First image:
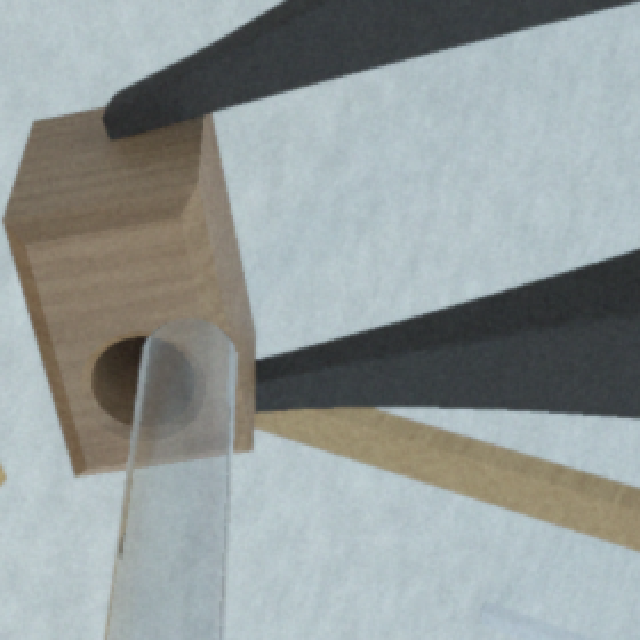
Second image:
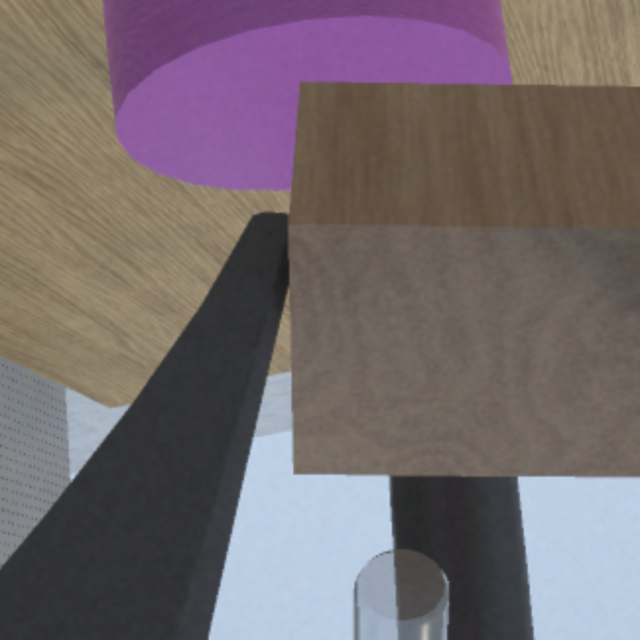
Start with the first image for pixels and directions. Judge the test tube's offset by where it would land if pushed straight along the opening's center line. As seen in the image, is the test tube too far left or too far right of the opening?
Too far right

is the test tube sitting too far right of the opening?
yes

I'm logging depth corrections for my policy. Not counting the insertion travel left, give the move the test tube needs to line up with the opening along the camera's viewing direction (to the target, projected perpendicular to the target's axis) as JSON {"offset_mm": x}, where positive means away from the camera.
{"offset_mm": 14}
